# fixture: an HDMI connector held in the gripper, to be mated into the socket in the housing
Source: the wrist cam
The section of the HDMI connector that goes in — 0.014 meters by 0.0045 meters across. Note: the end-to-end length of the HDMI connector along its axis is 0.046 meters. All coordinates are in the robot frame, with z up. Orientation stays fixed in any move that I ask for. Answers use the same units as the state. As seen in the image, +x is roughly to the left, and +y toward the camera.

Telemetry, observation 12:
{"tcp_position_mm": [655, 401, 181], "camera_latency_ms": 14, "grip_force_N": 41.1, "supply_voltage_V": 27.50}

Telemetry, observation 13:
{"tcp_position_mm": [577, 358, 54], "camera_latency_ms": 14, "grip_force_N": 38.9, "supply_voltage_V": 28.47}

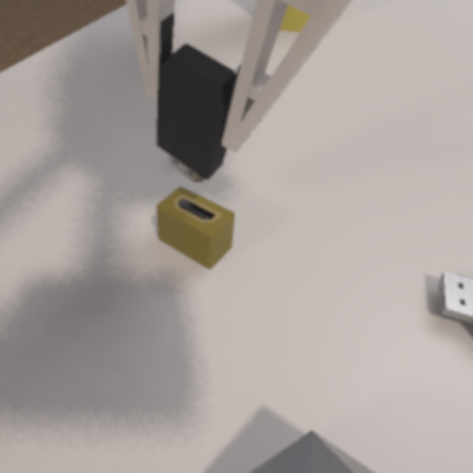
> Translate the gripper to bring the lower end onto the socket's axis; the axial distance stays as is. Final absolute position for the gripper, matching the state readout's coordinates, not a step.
[575, 364, 54]
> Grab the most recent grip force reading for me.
38.9 N
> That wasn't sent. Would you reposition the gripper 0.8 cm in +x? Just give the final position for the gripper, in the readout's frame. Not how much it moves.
[585, 358, 54]
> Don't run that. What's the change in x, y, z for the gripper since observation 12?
[-78, -43, -127]
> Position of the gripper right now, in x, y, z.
[577, 358, 54]
